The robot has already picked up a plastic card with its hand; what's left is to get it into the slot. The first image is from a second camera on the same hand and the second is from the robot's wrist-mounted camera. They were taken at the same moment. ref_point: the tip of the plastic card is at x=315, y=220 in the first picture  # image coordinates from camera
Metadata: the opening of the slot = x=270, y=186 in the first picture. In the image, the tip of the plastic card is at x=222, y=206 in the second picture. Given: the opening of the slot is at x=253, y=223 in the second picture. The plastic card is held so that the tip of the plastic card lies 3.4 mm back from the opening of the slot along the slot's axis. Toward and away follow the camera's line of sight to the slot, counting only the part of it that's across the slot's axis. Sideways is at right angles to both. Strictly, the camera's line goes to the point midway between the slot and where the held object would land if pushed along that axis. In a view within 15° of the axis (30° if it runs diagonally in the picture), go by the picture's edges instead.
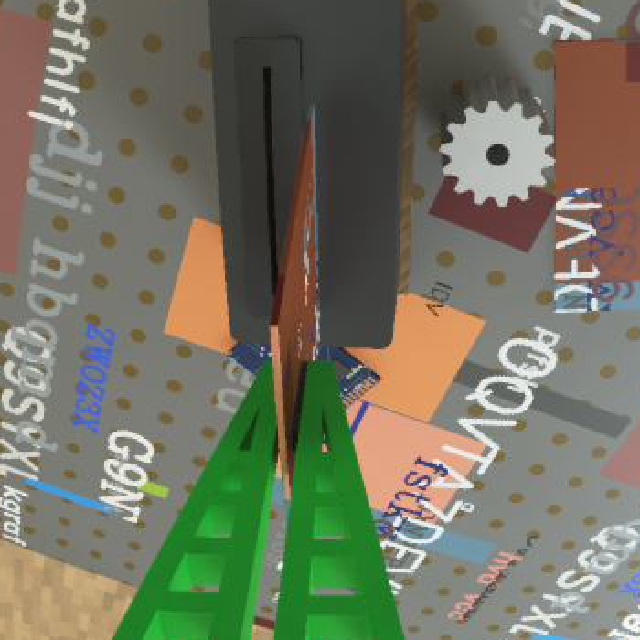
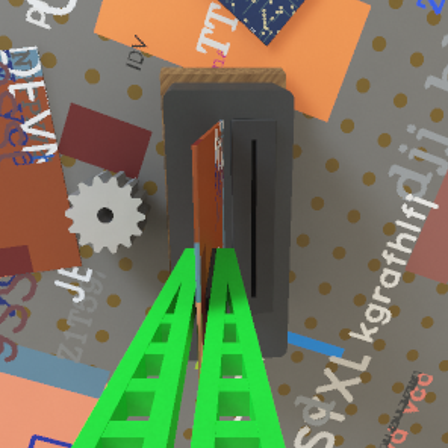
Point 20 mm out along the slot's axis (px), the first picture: x=252, y=217
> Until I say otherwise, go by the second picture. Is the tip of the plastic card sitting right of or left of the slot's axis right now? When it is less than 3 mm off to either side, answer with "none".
Left
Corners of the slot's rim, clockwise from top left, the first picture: x=263, y=70, x=270, y=70, x=278, y=292, x=272, y=292
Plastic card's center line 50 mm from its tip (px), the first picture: x=301, y=346
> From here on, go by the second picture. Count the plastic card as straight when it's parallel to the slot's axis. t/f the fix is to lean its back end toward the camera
false
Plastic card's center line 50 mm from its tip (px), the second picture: x=212, y=247
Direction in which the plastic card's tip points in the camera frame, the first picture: [0.00, -0.59, 0.81]
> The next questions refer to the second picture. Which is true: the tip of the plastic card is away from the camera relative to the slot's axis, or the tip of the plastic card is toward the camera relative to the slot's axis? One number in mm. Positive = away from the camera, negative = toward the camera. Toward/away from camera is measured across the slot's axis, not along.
-8.9
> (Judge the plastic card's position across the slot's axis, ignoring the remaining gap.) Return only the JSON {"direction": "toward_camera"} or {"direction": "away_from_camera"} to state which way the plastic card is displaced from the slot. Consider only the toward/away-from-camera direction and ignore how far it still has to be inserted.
{"direction": "toward_camera"}
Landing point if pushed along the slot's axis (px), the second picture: x=222, y=204
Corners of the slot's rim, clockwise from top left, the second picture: x=251, y=142, x=256, y=142, x=255, y=295, x=251, y=295
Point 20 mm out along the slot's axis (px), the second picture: x=260, y=242
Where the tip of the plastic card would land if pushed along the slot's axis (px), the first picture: x=317, y=215
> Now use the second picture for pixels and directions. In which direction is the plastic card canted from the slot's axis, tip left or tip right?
Right
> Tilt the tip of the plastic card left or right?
Left
